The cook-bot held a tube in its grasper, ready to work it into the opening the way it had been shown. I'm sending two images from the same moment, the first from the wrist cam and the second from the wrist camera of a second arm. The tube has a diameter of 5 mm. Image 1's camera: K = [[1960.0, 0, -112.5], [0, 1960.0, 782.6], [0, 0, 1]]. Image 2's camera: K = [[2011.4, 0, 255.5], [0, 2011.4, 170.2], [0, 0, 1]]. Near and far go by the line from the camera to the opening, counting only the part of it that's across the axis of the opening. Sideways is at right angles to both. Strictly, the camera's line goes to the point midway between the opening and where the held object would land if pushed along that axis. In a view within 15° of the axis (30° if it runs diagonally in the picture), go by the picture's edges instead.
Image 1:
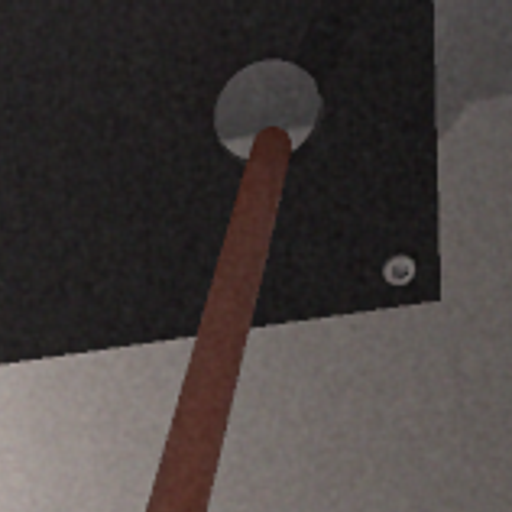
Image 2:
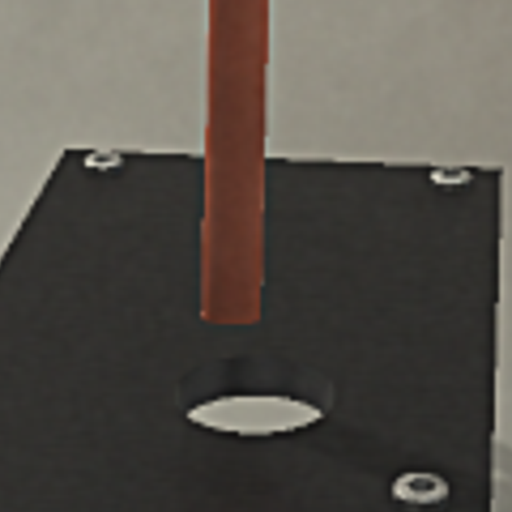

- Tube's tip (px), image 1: [272, 146]
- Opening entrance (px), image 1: [268, 115]
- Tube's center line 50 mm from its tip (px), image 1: [237, 278]
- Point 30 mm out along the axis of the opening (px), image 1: [294, 180]
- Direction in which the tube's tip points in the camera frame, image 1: [0.23, -0.55, 0.80]
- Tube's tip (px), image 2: [230, 316]
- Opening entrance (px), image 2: [254, 392]
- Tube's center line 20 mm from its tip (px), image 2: [236, 85]
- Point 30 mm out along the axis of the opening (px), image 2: [254, 63]
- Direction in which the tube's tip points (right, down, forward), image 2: [-0.03, 0.98, 0.21]
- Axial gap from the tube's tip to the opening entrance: 7.0 mm
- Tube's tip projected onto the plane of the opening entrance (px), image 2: [231, 389]
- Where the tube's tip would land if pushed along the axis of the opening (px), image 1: [266, 132]
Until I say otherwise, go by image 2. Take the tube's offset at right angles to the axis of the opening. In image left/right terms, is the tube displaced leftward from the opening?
Yes
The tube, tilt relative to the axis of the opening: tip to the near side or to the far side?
Near side
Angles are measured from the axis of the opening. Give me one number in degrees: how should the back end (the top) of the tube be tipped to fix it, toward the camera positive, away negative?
+10°
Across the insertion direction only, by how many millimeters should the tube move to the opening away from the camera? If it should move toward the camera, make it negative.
-0.7 mm
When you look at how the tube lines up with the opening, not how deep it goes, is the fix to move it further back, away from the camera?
No
